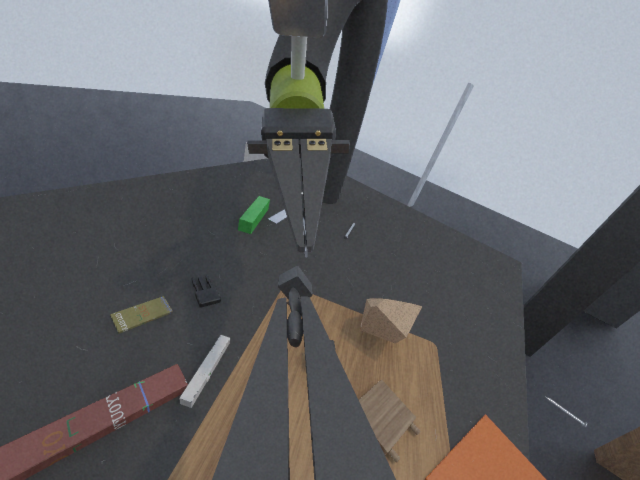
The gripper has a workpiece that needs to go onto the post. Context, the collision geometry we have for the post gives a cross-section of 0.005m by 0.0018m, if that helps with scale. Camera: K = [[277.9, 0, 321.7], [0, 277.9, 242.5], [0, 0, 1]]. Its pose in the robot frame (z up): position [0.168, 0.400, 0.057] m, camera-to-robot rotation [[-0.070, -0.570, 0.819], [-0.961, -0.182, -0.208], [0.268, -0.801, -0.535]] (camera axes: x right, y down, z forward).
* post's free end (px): (306,254)
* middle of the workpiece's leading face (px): (295,279)
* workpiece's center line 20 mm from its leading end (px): (295,302)
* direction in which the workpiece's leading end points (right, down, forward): [-0.07, -0.47, 0.88]
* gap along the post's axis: 20.2 mm
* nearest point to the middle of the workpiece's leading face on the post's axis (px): (307,272)
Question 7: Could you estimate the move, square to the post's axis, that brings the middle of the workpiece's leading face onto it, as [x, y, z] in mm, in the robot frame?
[0.7, -5.6, 6.7]
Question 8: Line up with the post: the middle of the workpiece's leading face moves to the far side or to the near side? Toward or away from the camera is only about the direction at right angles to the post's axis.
near side
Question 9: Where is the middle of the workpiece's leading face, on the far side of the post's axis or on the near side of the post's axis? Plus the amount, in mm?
far side, 5.0 mm
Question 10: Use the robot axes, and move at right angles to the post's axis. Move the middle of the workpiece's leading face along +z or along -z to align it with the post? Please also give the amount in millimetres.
+z, 6.7 mm
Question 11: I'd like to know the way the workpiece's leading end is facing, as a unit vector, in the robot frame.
[0.99, -0.03, -0.11]
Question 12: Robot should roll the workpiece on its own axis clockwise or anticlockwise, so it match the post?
clockwise
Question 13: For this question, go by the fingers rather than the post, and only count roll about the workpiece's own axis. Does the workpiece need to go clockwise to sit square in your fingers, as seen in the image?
Yes
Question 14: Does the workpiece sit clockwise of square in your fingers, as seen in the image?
No
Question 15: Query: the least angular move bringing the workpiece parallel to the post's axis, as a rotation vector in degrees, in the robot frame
[0, 0, 1]
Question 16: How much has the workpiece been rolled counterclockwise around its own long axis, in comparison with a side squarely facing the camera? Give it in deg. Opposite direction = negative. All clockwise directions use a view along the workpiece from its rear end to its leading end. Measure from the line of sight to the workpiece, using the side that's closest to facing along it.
+33
